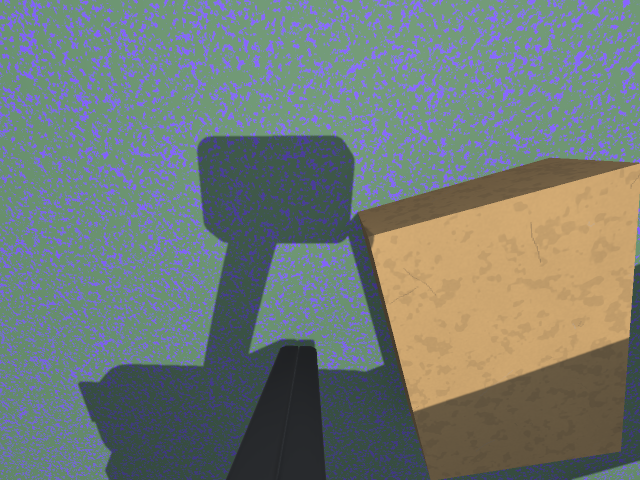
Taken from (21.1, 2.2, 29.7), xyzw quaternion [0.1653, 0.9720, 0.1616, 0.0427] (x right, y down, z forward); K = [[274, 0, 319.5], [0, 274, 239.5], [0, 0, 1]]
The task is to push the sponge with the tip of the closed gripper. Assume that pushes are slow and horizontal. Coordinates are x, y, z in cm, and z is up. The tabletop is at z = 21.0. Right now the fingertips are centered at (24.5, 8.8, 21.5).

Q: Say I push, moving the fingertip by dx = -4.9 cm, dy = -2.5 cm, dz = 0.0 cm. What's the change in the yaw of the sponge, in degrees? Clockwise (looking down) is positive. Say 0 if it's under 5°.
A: 22

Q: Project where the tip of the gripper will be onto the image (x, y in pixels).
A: (411, 253)
